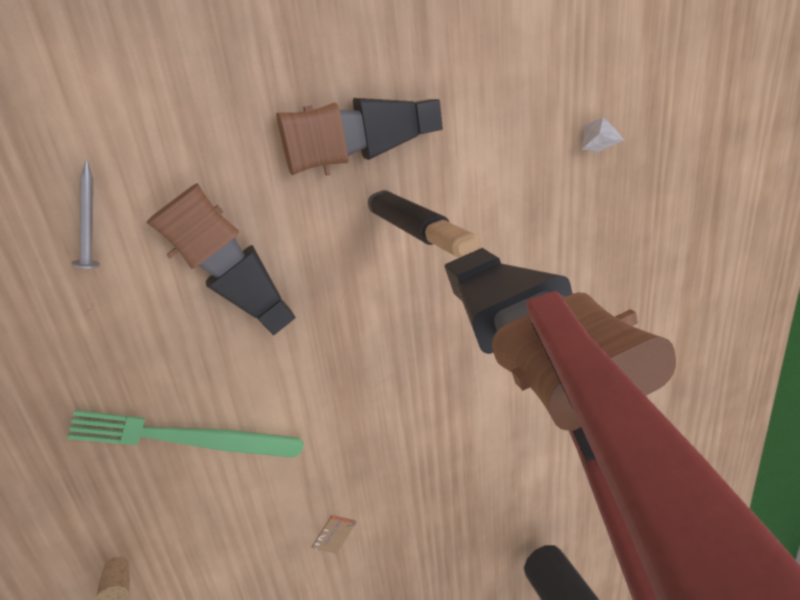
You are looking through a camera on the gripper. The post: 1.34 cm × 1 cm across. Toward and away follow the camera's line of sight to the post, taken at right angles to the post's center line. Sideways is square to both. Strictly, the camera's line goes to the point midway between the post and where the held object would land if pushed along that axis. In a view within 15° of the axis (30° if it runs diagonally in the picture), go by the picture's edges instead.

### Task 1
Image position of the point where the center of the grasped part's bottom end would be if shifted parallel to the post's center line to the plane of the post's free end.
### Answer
x=441, y=255
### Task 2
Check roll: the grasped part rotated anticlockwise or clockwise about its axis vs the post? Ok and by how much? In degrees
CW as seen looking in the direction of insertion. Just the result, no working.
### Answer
5° anticlockwise
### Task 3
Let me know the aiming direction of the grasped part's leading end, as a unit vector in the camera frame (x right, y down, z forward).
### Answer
[-0.25, -0.34, 0.91]
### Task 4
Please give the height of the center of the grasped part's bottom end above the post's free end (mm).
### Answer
24
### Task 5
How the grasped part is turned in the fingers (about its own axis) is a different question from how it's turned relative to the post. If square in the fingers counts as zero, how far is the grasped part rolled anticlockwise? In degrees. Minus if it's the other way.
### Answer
0
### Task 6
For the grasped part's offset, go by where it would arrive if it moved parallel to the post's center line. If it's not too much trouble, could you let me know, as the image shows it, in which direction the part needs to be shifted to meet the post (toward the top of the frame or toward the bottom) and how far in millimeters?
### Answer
Toward the top of the frame, 9 mm
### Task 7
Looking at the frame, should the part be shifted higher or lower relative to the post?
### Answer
Higher
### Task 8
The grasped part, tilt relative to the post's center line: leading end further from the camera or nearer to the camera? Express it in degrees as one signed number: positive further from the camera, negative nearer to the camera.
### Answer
8
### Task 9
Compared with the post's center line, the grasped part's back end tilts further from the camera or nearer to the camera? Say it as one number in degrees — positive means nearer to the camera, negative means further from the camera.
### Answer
8
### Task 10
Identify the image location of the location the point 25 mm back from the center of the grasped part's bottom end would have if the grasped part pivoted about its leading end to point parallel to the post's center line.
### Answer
x=502, y=291
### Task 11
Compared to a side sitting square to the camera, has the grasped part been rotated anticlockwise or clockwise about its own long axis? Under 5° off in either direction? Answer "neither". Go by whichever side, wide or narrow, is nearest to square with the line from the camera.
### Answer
Clockwise
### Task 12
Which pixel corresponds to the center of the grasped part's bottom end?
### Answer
x=468, y=271
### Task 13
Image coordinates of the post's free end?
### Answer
x=467, y=246
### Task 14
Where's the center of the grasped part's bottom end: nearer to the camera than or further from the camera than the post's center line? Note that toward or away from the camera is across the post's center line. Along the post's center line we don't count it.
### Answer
Nearer
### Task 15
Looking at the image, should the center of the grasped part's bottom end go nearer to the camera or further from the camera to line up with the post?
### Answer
Further
